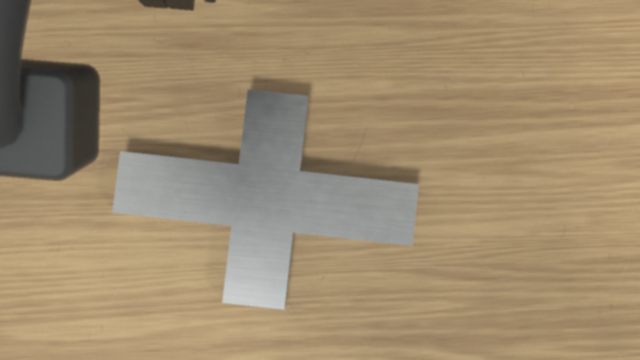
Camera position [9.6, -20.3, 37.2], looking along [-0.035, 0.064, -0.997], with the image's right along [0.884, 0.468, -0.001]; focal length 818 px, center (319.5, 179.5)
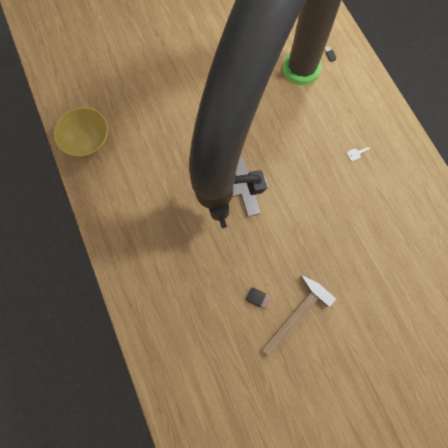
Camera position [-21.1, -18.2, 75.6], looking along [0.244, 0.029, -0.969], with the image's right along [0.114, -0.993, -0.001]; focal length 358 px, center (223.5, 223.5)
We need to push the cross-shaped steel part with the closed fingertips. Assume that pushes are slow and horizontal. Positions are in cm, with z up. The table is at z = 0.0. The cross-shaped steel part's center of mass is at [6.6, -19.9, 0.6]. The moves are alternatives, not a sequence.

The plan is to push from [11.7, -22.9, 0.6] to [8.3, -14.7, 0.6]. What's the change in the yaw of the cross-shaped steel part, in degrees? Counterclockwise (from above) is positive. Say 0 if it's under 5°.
49

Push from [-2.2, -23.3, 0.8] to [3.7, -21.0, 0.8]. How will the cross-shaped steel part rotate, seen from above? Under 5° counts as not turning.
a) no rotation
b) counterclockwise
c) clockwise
a

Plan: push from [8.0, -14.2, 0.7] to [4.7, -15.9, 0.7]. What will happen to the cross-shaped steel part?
It slides, and turns counterclockwise by about 25° (seen from above).

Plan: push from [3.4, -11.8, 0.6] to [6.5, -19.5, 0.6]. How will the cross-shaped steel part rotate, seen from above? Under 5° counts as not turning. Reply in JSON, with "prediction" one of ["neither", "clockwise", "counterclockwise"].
{"prediction": "neither"}

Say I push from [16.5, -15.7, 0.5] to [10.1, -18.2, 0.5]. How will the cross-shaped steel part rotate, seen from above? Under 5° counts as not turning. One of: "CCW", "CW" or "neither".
neither
